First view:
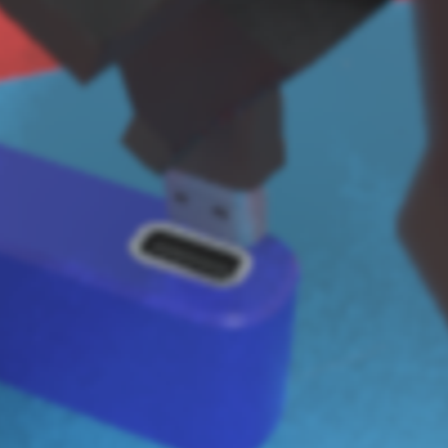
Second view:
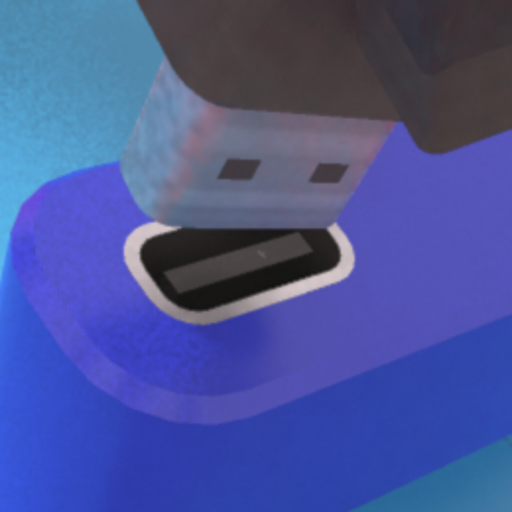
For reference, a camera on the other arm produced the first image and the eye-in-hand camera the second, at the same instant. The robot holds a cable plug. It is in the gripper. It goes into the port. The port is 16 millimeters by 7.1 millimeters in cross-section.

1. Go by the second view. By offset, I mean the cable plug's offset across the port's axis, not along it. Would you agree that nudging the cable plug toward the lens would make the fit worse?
Yes
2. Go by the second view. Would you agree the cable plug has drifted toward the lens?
Yes
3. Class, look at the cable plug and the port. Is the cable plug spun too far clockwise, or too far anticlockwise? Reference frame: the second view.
clockwise
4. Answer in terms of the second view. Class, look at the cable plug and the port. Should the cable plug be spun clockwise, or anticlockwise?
anticlockwise
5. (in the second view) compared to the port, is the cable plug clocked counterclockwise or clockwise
clockwise
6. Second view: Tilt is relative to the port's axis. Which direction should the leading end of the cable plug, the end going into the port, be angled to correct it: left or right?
right
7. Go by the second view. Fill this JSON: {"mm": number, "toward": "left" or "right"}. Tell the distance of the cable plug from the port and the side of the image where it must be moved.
{"mm": 2.4, "toward": "right"}
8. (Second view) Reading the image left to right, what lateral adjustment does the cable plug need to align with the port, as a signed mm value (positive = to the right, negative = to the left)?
+2.4 mm
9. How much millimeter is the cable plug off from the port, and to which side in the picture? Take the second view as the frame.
2.4 mm to the left
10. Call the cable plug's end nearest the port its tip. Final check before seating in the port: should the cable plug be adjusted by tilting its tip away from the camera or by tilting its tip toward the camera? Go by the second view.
It should be adjusted by tilting its tip 6° away from the camera.
